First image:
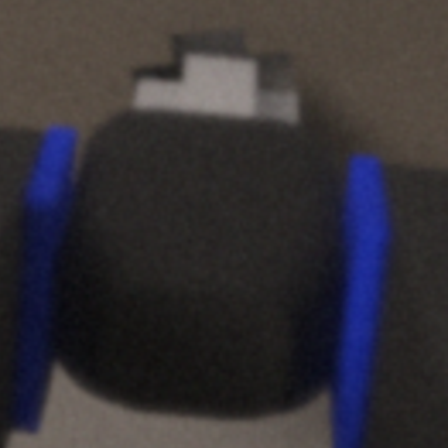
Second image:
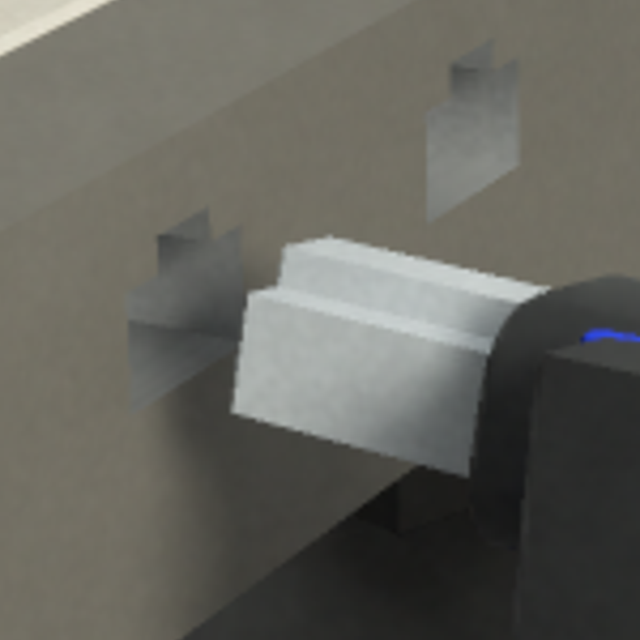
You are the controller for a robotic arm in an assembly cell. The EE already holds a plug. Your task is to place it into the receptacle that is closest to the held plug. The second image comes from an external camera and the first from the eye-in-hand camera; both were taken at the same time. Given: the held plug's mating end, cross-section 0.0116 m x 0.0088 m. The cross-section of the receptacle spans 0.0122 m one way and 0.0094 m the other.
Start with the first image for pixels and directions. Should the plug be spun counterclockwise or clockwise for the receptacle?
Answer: Counterclockwise

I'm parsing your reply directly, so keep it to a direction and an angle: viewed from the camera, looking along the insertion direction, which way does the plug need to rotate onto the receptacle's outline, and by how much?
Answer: counterclockwise 12.3°

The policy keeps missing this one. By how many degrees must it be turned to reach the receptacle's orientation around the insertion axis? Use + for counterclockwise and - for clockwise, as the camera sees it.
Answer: 12.3°

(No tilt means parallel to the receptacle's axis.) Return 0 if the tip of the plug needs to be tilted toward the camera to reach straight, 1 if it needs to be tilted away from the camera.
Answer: 1
